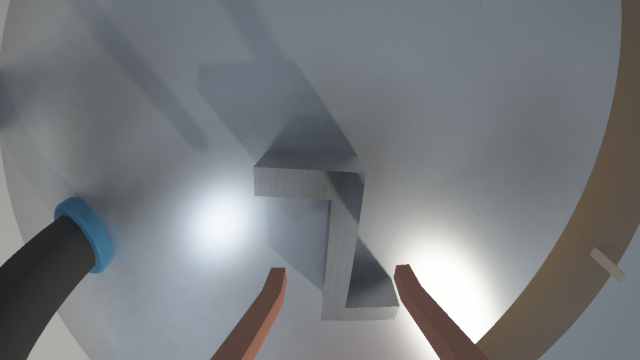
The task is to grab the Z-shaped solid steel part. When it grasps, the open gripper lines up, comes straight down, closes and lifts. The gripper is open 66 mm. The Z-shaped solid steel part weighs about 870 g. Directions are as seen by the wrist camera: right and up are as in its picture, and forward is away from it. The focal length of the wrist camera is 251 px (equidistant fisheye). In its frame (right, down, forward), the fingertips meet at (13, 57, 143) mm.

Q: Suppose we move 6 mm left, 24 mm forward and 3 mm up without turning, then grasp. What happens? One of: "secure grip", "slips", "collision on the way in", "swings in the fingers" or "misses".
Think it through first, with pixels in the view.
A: Open fingertips: (282, 257) and (376, 256)
Their height above the table: 18 mm
Way in: clear.
The fingers overlap it by 14 mm from their tips.
Width at the pads: 17 mm
Once gripped, the pads press on it about 5° from head-on.
Weight: about 870 g
Center of mass: (338, 248), 7 mm horizontally from the middle of where it's gripped
The pads can hold that.
Answer: secure grip
